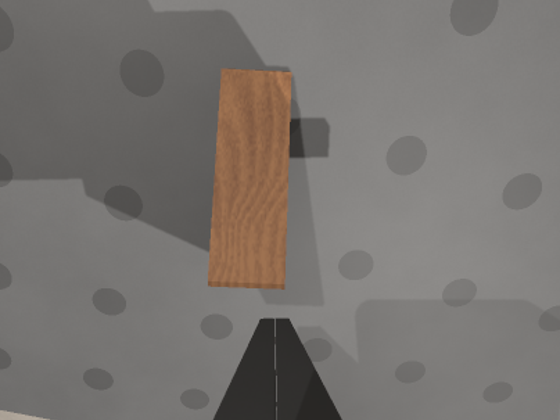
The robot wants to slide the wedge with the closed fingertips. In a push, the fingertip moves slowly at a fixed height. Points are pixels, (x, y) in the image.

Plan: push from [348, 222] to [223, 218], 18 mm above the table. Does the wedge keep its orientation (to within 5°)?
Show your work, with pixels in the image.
In the image, it goes mostly left.
The center of mass is at [251, 191].
The push's line passes below the center of mass.
Pushing left, below the center of mass, turns it clockwise.
Answer: No.
